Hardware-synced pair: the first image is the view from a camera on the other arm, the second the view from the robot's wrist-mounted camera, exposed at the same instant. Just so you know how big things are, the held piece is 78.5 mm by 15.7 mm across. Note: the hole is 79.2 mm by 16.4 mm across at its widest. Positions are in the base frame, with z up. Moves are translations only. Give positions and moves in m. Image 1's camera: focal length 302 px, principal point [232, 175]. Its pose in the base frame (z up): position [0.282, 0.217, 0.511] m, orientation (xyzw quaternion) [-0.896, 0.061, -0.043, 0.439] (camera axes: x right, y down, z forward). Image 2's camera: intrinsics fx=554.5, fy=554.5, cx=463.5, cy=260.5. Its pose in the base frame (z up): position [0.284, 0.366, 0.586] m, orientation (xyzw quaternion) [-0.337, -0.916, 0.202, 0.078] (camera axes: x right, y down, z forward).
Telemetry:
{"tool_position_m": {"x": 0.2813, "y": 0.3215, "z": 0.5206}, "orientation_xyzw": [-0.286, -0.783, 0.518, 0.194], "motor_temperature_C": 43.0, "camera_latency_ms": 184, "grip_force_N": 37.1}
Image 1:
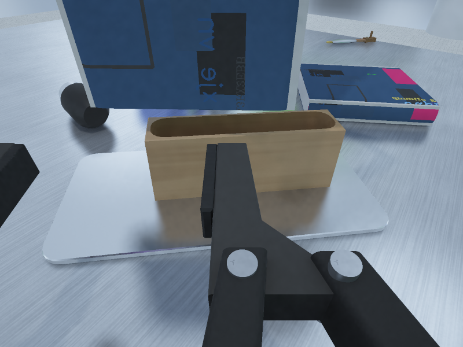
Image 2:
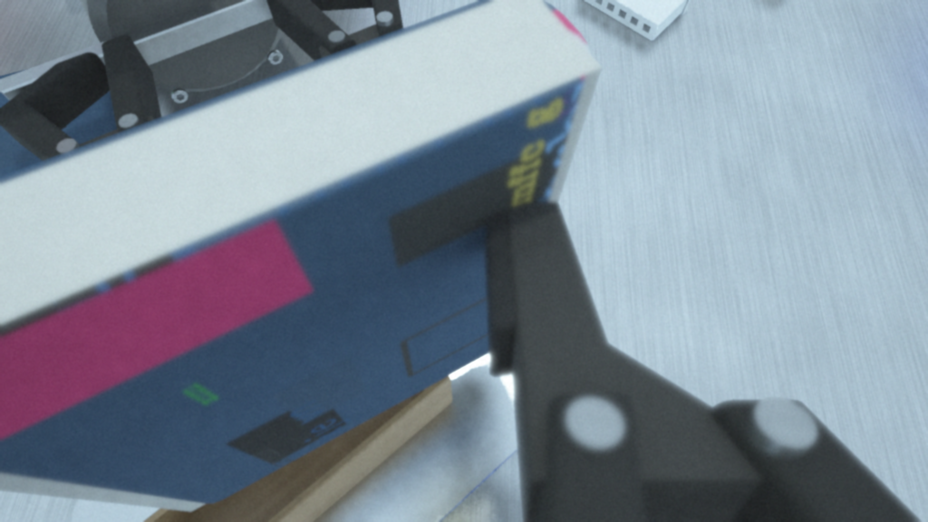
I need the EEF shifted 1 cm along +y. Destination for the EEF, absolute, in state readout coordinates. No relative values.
{"x": 0.2813, "y": 0.3315, "z": 0.5206}
